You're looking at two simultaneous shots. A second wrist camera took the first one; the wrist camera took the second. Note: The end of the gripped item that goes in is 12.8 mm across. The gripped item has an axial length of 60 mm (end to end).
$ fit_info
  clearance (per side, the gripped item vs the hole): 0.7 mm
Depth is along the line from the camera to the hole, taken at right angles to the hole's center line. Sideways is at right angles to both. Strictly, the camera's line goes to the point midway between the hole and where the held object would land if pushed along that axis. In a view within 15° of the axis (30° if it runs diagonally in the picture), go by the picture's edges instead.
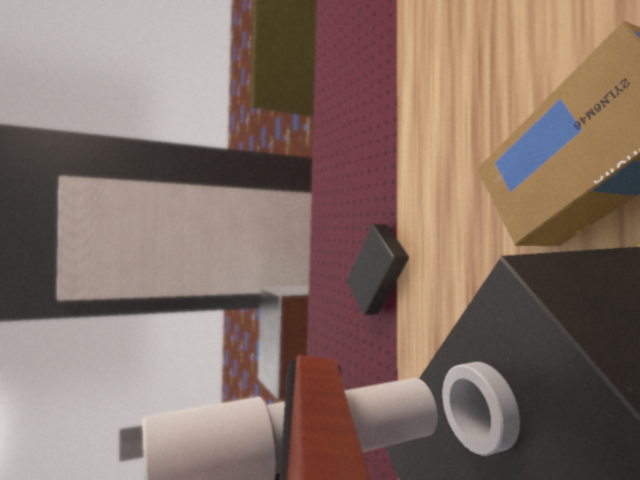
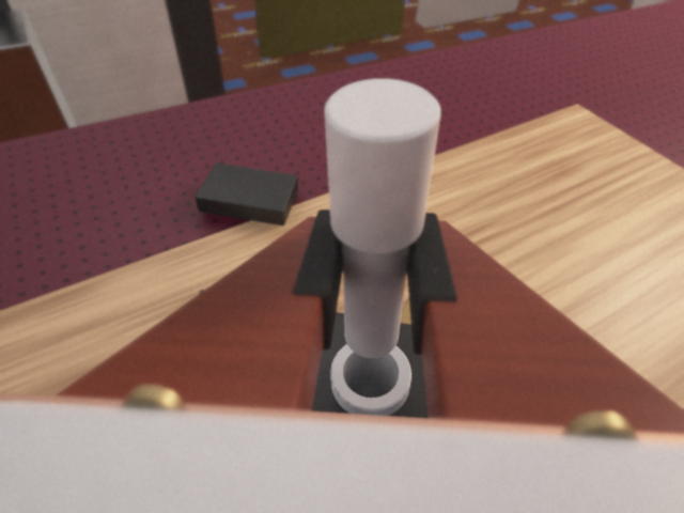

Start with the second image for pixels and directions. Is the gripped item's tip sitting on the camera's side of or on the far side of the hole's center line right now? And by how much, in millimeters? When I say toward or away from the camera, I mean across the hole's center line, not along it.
3 mm to the far side
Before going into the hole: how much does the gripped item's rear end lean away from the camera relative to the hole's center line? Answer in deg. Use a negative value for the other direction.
0
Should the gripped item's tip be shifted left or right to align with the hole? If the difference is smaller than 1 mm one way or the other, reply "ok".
ok
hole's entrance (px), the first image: [468, 409]
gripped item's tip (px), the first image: [420, 406]
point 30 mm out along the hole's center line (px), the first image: [357, 435]
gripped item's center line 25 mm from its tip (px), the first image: [322, 427]
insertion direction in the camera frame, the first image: [0.92, -0.04, 0.38]
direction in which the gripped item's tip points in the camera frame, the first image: [0.92, -0.03, 0.38]
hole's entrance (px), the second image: [370, 371]
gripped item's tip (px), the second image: [371, 334]
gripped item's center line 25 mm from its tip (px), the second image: [374, 266]
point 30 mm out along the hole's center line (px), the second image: [373, 300]
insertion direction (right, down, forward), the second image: [0.03, 0.67, 0.74]
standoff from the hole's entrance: 12 mm
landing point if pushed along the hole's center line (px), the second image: [370, 359]
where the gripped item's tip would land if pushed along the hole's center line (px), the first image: [460, 397]
